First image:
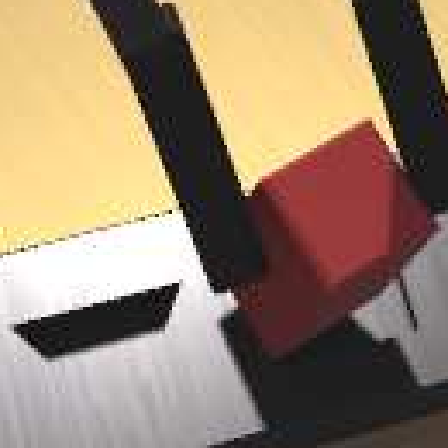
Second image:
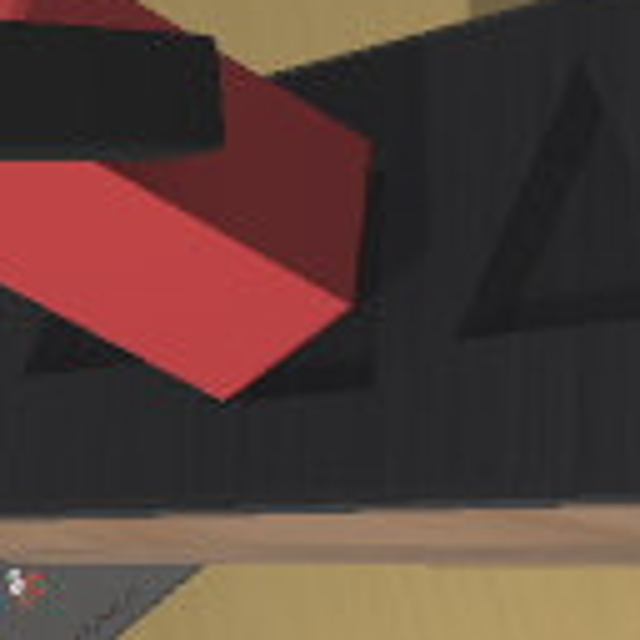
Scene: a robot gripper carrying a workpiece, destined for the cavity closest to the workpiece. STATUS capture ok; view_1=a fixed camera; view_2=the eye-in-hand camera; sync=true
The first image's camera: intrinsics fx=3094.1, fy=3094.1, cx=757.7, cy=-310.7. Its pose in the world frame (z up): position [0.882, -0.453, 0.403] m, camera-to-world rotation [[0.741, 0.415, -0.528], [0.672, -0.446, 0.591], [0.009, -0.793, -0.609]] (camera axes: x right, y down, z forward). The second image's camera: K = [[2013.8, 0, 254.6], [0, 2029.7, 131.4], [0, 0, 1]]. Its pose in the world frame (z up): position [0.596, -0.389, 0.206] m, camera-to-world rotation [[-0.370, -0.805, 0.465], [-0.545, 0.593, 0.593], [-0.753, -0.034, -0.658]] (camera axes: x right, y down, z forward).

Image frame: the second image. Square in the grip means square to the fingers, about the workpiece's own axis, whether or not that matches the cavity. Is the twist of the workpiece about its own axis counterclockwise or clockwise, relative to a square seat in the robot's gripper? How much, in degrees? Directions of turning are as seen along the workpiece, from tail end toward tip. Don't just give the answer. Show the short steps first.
Across its tip, its midline runs from (293, 350) to (314, 205)
Square in the fingers, that would run from (280, 358) to (327, 196)
So it's rolled about 14° counterclockwise
Answer: counterclockwise, 14 degrees
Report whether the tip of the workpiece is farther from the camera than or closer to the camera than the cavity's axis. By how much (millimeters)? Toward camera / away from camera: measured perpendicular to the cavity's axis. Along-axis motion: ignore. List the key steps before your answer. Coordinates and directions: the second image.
The second image: tip at (304, 275), cavity at (297, 277)
The first image: tip at (291, 277), cavity at (328, 287)
Let g be the gap along the axis, d the offset away from the second image's camera, and s the offset downward in the second image
s ≈ -0.3 mm
In the second image it looks -0.5 mm out along the axis: 0.76 g + 0.65 d = -0.5
In the first image it looks -4.7 mm across the axis (right is positive): 1.0 d + 0.05 s = -4.7
Solving: g = 3.3 mm, d = -4.7 mm
Answer: closer, 4.7 mm
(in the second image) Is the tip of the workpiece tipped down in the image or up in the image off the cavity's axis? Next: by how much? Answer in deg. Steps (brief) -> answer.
Tip at (304, 275)
10 mm back along its center line: (199, 215)
If it were straight, that would be at (205, 251)
The difference has a component of 32.9 px up in the image
At about 13.41 px/mm, that's 32.9 / 13.41 = 2.5 mm
Its tail end leans asin(2.5 / 10) = 14° that way, so its tip points down in the image
Answer: down, 14 degrees
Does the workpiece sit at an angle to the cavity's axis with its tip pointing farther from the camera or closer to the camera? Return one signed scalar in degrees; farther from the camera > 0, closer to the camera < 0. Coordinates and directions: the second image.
-16
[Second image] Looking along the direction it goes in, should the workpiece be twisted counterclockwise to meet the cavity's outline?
No.
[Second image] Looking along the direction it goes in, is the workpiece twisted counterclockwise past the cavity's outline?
Yes.
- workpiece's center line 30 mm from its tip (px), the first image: (349, 205)
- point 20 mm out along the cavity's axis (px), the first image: (324, 203)
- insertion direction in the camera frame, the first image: [-0.08, 0.67, 0.74]
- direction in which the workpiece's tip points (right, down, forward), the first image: [-0.36, 0.44, 0.82]
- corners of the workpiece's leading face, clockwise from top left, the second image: (262, 247), (370, 159), (352, 306), (238, 391)
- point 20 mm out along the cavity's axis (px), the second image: (98, 229)
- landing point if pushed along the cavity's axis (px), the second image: (335, 283)
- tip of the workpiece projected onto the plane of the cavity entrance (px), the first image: (292, 290)
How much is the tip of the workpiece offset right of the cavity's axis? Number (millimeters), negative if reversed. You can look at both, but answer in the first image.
-4.7
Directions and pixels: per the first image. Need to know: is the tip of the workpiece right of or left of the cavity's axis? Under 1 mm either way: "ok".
left
